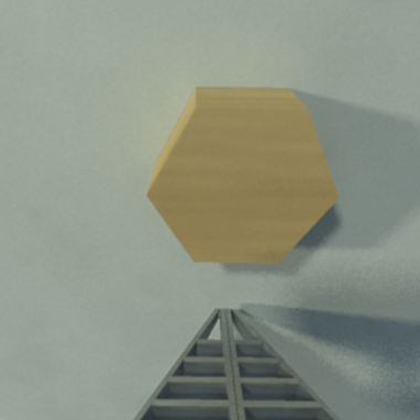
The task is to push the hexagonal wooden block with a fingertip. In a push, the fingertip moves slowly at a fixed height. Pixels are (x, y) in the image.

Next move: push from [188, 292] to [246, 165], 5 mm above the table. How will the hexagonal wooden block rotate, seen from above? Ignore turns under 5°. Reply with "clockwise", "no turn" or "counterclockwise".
no turn
